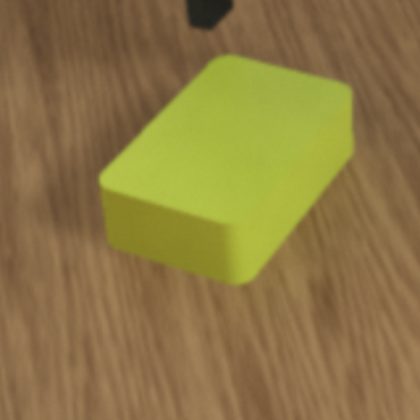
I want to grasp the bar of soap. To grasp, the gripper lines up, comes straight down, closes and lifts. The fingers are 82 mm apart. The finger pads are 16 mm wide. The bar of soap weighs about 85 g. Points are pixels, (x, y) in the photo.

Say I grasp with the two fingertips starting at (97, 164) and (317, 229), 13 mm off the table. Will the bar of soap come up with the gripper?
Yes.
